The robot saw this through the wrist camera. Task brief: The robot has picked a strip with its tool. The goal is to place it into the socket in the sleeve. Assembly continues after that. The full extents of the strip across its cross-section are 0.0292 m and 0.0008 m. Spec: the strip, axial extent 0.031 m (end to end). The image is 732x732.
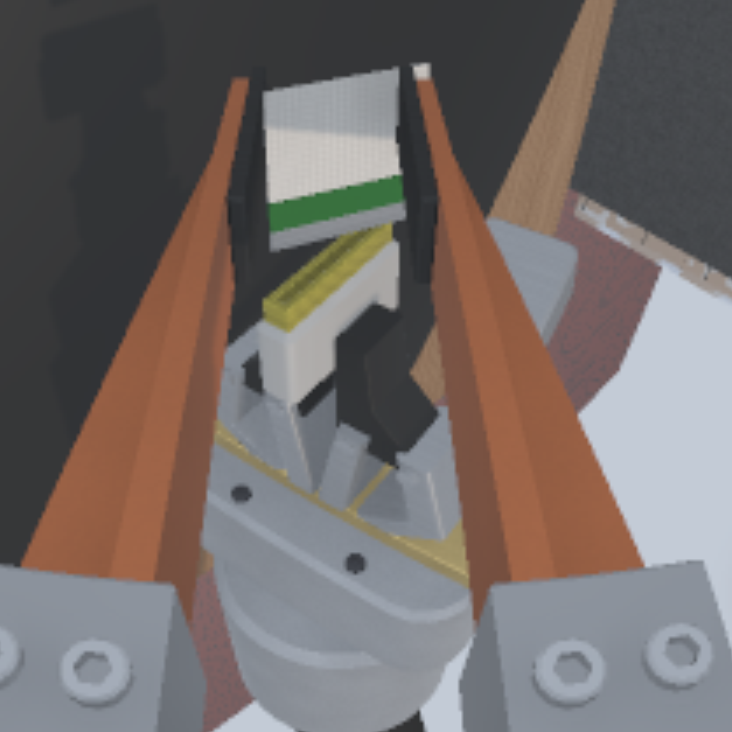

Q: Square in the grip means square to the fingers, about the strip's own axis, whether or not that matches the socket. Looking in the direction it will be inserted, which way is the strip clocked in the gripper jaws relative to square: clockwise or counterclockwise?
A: Counterclockwise
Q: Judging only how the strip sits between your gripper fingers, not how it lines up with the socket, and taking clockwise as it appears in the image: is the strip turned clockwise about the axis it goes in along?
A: No
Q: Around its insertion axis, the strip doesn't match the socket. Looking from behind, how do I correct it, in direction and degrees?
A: Counter-clockwise by 31°
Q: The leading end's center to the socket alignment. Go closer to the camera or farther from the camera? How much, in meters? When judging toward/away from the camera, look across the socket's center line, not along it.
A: Farther, 0.0023 m
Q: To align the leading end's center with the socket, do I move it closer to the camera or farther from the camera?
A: Farther
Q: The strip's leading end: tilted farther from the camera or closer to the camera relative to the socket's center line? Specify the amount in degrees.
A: 0°
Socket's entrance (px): [331, 257]
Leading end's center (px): [347, 231]
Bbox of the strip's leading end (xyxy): [272, 213, 418, 251]
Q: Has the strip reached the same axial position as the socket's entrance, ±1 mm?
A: No
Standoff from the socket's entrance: 0.0077 m
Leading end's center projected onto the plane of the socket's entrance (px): [348, 264]
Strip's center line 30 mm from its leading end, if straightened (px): [346, 81]
